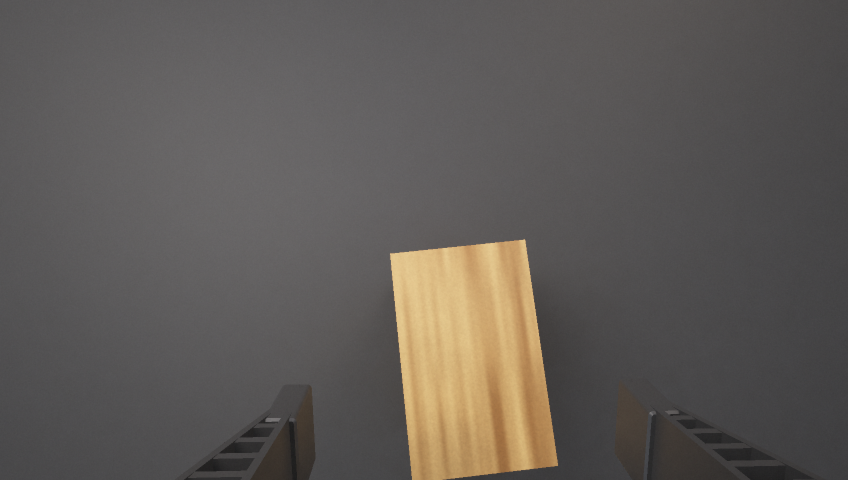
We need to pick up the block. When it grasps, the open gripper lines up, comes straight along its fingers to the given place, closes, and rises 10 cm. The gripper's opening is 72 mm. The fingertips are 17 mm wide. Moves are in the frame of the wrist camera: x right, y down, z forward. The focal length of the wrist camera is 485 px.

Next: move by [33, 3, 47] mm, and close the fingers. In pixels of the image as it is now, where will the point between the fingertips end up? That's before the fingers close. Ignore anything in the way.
[551, 376]

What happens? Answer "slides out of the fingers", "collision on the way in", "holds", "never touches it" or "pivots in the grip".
collision on the way in

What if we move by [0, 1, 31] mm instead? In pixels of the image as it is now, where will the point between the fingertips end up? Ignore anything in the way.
[456, 384]

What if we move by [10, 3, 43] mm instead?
[486, 380]

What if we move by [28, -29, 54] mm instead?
[532, 279]

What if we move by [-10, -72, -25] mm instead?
[422, 82]

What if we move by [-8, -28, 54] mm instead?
[428, 282]

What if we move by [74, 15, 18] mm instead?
[726, 449]
